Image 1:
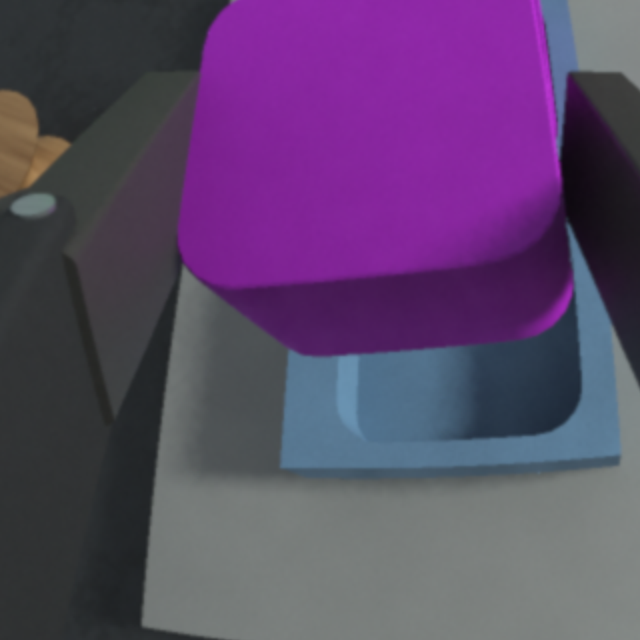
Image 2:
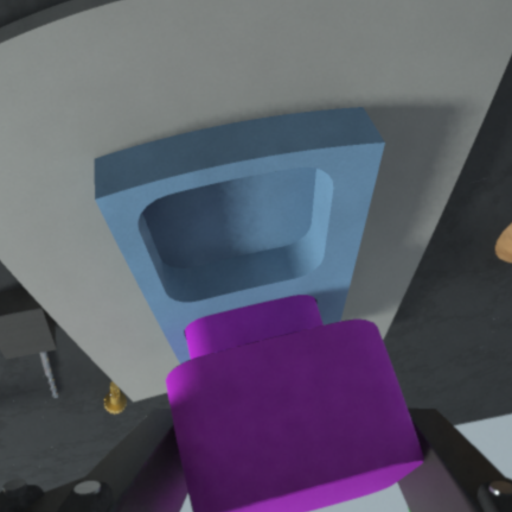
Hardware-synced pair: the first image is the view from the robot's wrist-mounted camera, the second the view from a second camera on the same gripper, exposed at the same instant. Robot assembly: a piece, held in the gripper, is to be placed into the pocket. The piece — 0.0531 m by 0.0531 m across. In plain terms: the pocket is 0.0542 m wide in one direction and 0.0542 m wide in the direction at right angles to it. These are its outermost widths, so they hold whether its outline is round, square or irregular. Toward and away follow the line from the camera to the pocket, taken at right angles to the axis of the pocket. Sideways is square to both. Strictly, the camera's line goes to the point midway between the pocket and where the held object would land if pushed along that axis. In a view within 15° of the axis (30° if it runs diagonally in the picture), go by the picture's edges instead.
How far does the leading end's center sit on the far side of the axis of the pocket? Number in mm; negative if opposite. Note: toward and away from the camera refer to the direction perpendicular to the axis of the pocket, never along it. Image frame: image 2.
6.7
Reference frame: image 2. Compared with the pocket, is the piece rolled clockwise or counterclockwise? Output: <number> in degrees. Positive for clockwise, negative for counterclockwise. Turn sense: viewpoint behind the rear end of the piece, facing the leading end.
-1
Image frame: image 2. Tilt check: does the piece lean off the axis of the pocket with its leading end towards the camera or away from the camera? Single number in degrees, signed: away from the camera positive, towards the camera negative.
1
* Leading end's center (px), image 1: [413, 206]
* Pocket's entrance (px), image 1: [455, 321]
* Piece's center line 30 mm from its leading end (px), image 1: [366, 117]
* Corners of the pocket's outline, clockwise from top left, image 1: [345, 225], [566, 201], [585, 431], [334, 443]
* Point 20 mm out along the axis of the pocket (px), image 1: [438, 289]
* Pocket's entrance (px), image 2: [241, 242]
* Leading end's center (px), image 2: [276, 380]
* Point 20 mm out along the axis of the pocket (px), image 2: [256, 296]
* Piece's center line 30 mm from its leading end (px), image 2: [305, 486]
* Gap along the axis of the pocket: 43.6 mm
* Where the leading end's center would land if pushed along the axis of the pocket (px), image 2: [241, 255]
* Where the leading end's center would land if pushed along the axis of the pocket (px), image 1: [456, 293]
